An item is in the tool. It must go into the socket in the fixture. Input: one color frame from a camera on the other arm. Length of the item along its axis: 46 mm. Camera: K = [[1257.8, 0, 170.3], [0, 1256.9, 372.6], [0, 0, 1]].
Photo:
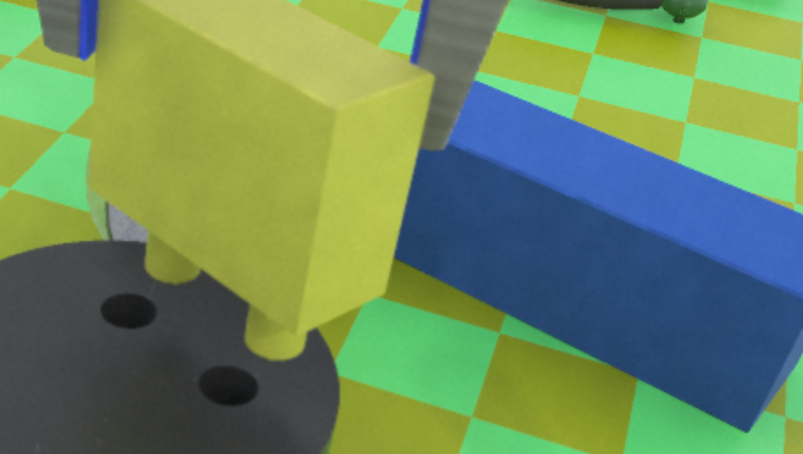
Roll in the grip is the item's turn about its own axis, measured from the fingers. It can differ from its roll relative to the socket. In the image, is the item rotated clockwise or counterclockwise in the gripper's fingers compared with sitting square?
clockwise

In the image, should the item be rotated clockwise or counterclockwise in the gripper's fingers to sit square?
counterclockwise

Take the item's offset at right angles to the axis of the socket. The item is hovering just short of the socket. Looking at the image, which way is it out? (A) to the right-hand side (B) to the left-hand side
A

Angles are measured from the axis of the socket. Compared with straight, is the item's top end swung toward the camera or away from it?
The top end is swung away from the camera.

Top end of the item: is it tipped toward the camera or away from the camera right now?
away

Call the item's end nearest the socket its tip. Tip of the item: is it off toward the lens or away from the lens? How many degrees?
Toward the lens, 2°

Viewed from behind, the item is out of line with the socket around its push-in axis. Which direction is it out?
Clockwise

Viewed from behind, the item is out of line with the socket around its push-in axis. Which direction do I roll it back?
Counterclockwise

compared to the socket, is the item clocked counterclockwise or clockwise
clockwise
